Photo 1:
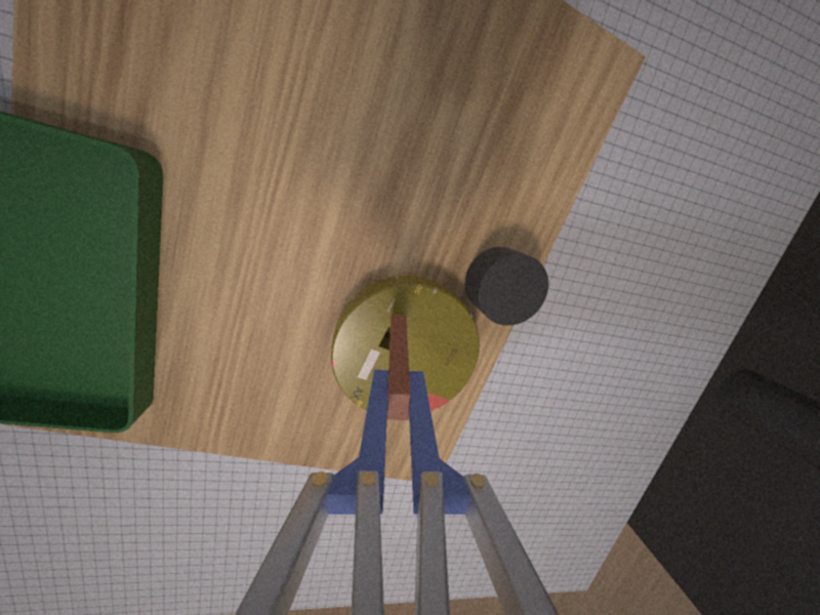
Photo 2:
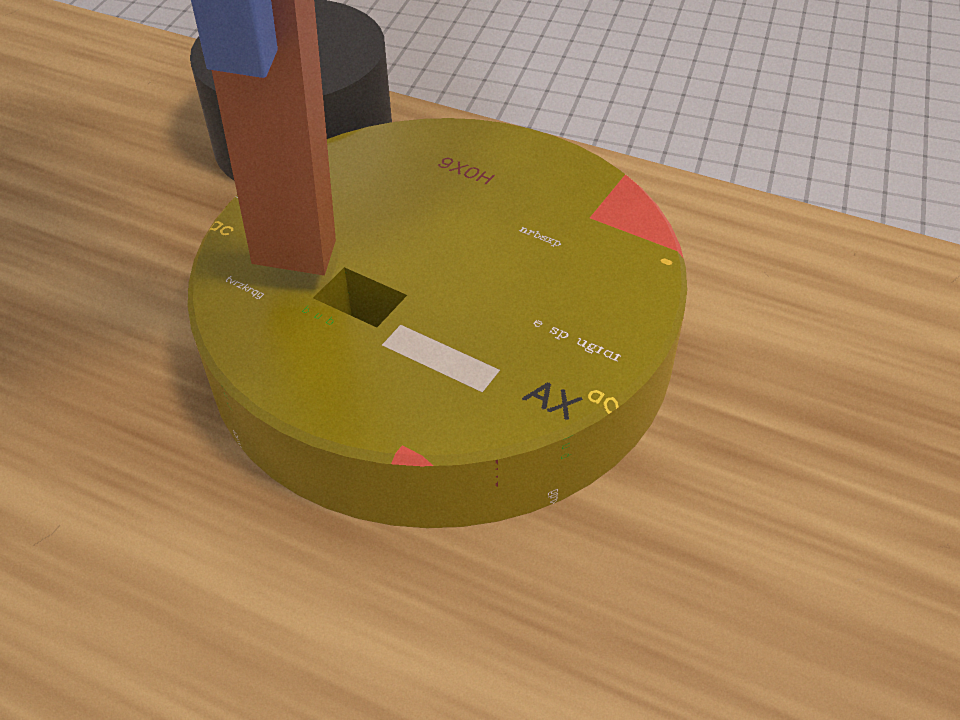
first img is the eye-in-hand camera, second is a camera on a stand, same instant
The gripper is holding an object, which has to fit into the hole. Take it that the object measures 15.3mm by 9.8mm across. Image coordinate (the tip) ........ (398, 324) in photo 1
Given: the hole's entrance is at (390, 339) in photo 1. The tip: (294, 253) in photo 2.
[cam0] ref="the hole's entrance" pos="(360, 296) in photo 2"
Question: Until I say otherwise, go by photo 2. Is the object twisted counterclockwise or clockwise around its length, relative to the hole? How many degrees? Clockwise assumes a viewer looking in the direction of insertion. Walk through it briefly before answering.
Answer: Across its tip, its midline runs from (260, 247) to (328, 258)
Matched to the hole, that would run from (267, 238) to (322, 268)
So it's rolled about 23° counterclockwise
Answer: counterclockwise, 23 degrees
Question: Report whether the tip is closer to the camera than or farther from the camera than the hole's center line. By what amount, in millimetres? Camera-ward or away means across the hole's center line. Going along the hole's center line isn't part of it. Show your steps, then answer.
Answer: Photo 2: tip at (294, 253), hole at (360, 296)
Photo 1: tip at (398, 324), hole at (390, 339)
Let g be the gap along the axis, d the offset away from photo 2's camera, and s the offset to the right in photo 2
s ≈ -11.9 mm
In photo 2 it looks 10.7 mm out along the axis: 0.72 g + 0.7 d + 0.03 s = 10.7
In photo 1 it looks 7.1 mm across the axis (right is positive): 0.99 d + 0.11 s = 7.1
Solving: g = 7.1 mm, d = 8.5 mm
Answer: farther, 8.5 mm
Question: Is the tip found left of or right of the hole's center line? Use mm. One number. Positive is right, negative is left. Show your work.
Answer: Tip at (294, 253), hole at (360, 296)
Gap along the axis ≈ 7.2 mm
Pushed straight in, it lands at (299, 278)
Its miss has a component of 56.5 px left
Scale that way ≈ 4.76 px/mm
Offset = 56.5 / 4.76 = 11.9 mm
Answer: -11.9
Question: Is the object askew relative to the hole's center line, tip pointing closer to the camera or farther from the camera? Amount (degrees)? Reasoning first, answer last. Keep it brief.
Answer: Tip at (294, 253)
30 mm back along its center line: (278, 147)
If it were straight, that would be at (269, 132)
The difference has a component of 14.0 px closer to the camera
At about 3.2 px/mm, that's 14.0 / 3.2 = 4.4 mm
Its tail end leans asin(4.4 / 30) = 8° that way, so its tip points farther from the camera
Answer: farther, 8 degrees
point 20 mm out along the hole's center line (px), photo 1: (393, 353)
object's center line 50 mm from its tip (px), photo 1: (398, 370)
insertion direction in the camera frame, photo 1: [-0.18, -0.34, 0.93]
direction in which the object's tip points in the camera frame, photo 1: [-0.05, -0.42, 0.91]
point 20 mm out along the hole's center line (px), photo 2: (349, 223)
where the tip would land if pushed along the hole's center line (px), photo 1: (396, 320)
